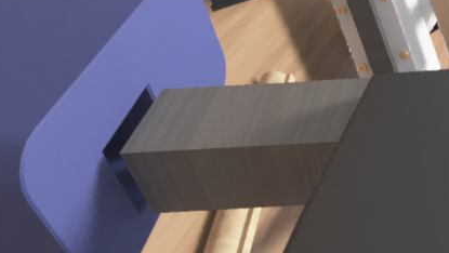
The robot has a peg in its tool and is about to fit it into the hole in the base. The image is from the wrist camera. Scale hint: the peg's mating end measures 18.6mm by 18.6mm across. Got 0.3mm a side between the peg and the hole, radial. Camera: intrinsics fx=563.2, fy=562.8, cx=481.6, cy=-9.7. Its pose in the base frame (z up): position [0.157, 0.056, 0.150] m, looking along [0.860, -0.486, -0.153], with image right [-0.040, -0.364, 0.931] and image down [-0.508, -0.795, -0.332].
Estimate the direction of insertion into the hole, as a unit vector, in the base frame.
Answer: [-0.01, 0.31, -0.95]

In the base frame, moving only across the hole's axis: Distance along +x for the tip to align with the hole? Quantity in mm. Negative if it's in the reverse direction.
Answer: 1.6

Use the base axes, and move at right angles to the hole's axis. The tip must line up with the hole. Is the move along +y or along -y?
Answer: -y

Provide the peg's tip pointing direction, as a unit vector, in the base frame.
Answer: [0.01, 0.32, -0.95]

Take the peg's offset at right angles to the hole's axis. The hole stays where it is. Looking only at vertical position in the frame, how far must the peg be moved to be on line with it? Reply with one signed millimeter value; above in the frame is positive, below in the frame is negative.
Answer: +0.6 mm

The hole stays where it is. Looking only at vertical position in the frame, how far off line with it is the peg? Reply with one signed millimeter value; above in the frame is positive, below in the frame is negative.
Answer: -0.6 mm

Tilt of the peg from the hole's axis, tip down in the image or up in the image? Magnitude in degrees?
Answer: 1 degree up

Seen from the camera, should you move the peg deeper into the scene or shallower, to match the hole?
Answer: Deeper

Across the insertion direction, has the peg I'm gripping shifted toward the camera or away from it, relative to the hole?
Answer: It has shifted toward the camera.
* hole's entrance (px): (144, 148)
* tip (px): (158, 149)
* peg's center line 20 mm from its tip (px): (249, 144)
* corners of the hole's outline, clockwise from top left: (148, 86), (177, 145), (141, 212), (104, 151)
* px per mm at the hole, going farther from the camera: 2.7
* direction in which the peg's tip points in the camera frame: [-1.00, 0.05, 0.00]
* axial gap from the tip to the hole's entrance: 3.9 mm
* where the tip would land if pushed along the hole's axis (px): (140, 151)
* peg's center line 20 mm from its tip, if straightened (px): (249, 142)
